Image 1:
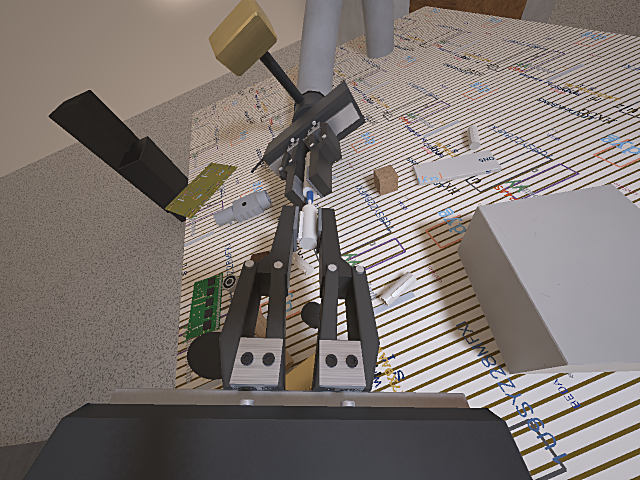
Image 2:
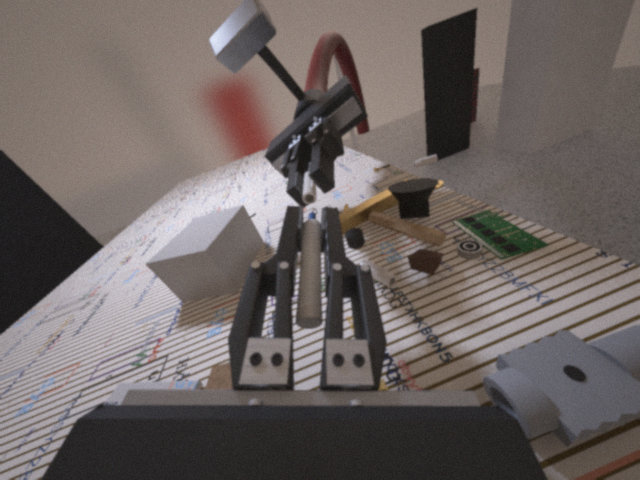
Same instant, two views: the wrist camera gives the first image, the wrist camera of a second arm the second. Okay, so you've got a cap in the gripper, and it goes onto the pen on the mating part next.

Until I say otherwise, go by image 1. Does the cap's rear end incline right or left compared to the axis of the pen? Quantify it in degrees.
0°
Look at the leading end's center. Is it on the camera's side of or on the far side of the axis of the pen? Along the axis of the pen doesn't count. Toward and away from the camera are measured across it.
Camera's side
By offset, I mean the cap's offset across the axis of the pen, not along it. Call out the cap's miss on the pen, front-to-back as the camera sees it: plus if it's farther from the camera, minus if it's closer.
-4.1 mm
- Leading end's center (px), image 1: (309, 210)
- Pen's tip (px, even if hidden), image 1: (309, 206)
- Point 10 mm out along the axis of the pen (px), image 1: (309, 214)
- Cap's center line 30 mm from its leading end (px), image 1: (308, 235)
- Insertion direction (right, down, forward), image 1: [-0.01, -0.70, 0.71]
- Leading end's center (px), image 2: (309, 198)
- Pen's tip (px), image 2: (312, 208)
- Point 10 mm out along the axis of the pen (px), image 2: (312, 201)
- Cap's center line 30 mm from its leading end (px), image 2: (310, 180)
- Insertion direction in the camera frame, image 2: [0.01, 0.70, -0.71]
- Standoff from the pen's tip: 10.1 mm
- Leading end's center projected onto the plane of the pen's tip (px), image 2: (309, 205)
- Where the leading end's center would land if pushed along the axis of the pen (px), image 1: (309, 202)
